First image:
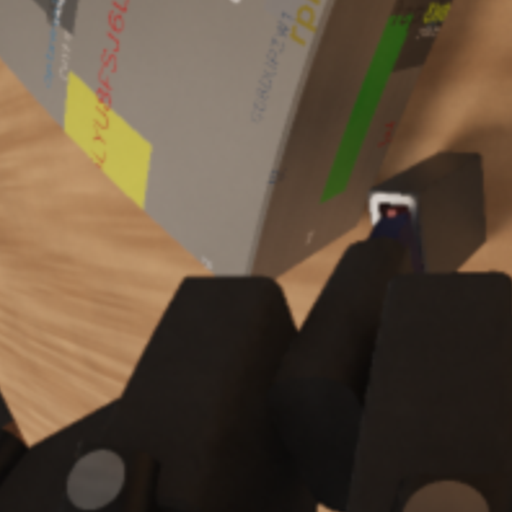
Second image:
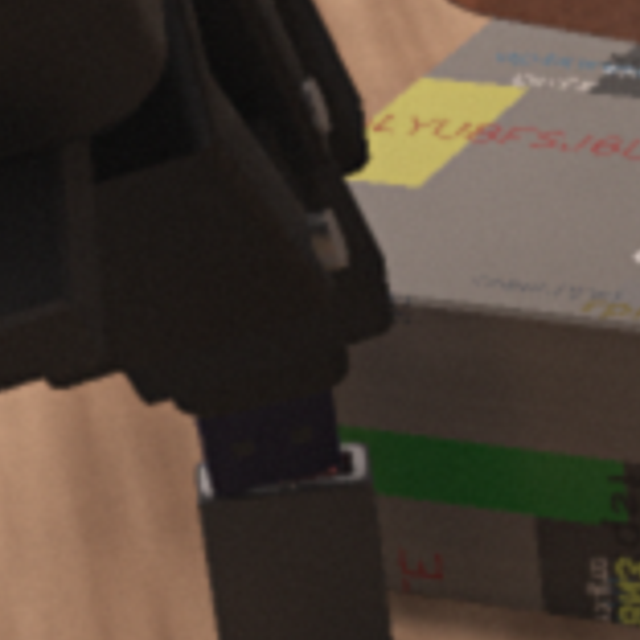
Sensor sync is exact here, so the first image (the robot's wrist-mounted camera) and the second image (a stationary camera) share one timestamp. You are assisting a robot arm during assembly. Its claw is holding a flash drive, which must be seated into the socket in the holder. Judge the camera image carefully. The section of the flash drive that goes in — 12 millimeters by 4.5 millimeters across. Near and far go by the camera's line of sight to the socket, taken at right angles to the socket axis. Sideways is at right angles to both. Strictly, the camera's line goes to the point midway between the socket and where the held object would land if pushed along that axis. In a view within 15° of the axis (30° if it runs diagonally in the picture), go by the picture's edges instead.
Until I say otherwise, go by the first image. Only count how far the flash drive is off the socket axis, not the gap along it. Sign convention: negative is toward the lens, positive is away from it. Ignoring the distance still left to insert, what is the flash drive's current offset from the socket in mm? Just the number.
-0.7
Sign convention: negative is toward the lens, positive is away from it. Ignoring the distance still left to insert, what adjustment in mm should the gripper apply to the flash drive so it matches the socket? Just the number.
0.7
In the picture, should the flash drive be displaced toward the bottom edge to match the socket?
No
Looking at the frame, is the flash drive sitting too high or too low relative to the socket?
Too low
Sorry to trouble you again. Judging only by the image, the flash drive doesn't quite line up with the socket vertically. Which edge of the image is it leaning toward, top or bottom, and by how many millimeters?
Bottom, 1.5 mm
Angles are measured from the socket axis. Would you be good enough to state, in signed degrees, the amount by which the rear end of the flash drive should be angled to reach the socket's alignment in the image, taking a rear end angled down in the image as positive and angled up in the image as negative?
-13°
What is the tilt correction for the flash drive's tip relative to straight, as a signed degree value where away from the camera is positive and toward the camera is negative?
-16°
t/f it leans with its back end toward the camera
true
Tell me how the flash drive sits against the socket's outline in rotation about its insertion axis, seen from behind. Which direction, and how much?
Counterclockwise, 8 degrees
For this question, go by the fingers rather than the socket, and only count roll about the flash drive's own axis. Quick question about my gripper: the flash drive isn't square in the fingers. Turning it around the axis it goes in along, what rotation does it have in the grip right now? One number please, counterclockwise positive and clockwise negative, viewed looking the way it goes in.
8°
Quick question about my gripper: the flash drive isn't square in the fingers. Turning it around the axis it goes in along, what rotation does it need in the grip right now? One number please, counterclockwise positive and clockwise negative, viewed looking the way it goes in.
-8°
